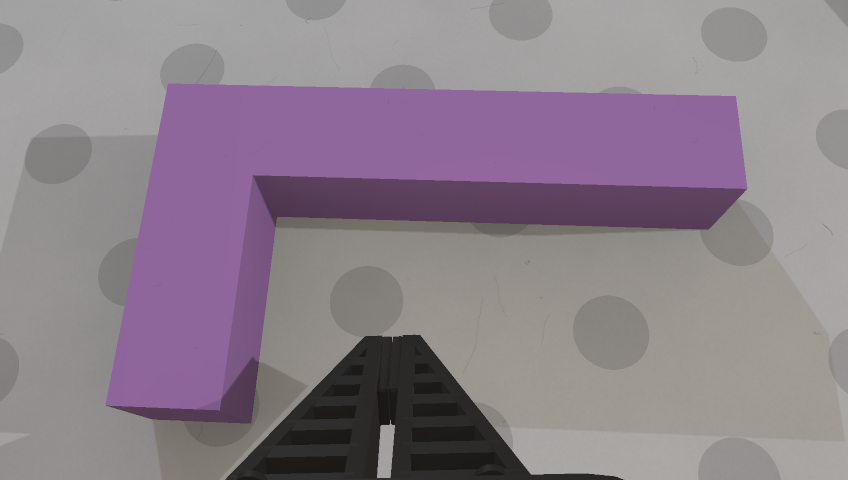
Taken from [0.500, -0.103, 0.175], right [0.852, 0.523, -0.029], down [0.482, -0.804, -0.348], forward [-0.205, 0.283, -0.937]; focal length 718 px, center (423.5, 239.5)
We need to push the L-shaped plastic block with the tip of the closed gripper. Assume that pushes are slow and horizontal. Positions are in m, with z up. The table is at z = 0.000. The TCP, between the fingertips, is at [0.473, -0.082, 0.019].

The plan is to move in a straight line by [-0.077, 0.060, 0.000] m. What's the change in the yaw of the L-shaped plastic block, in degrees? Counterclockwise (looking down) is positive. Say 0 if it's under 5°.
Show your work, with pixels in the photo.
The push goes from [393, 352] to [270, 13].
In the photo, it goes mostly up.
The center of mass is at [380, 196]. Projected to the push's height, it's at [377, 186].
The push's line passes left of the center of mass.
Pushing up, left of the center of mass, turns it clockwise.
Answer: -25

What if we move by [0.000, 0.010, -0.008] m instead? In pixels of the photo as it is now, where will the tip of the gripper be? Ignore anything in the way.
[418, 323]

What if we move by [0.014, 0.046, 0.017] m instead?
[560, 185]

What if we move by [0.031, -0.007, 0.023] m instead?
[511, 450]
